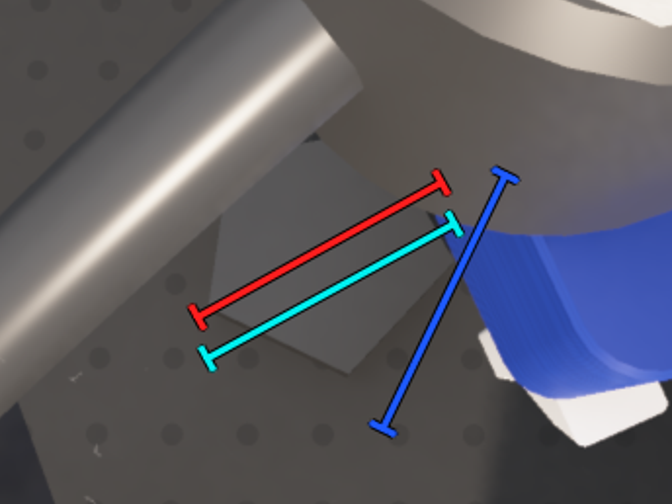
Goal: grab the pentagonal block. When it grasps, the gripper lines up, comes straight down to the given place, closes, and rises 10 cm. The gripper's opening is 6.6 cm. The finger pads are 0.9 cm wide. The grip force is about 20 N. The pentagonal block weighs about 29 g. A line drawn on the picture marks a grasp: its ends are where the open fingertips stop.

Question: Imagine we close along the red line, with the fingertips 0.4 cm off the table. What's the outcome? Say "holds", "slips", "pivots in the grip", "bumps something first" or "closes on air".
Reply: holds
